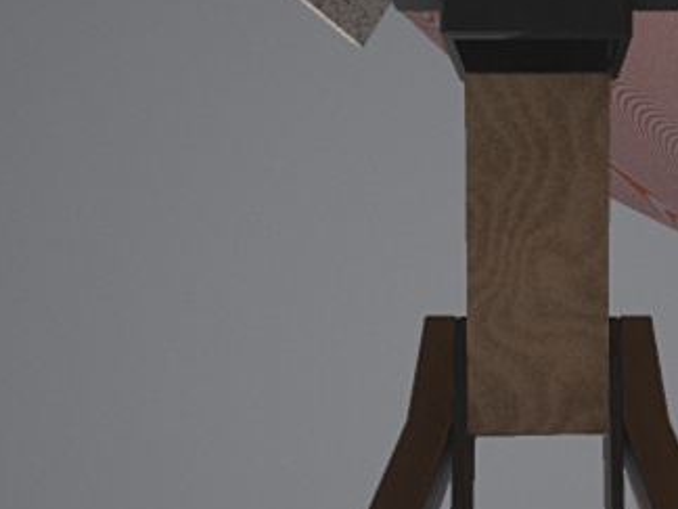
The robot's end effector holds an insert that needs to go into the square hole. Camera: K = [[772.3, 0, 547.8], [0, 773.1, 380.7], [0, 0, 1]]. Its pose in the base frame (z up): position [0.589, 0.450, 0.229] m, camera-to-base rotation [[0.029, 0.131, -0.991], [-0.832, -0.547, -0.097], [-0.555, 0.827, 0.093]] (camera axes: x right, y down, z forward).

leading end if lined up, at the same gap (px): (537, 90)
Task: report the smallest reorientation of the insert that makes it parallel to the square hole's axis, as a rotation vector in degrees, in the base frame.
[0, -3, -2]
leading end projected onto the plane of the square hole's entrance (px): (538, 65)
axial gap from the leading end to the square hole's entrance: 4.2 mm
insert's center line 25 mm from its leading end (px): (538, 252)
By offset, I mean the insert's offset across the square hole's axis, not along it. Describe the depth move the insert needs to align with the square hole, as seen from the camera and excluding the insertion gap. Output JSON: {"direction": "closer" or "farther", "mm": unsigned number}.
{"direction": "closer", "mm": 2.0}
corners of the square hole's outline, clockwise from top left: (452, 38), (620, 38), (607, 81), (469, 81)
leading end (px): (538, 93)
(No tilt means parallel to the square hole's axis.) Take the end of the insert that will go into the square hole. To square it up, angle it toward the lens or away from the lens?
Toward the lens
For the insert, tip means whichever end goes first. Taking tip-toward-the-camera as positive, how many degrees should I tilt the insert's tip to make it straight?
3 degrees
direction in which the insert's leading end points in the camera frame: [0.00, -1.00, -0.08]
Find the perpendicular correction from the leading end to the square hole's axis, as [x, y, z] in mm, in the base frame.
[2.0, 0.1, 0.1]
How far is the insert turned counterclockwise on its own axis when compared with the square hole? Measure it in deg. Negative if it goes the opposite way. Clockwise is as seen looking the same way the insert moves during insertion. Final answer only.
0
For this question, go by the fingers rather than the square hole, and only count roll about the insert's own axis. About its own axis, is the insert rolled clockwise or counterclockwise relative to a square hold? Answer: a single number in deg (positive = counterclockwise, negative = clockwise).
0
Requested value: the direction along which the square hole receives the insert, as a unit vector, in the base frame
[0.00, 0.55, -0.83]
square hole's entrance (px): (537, 61)
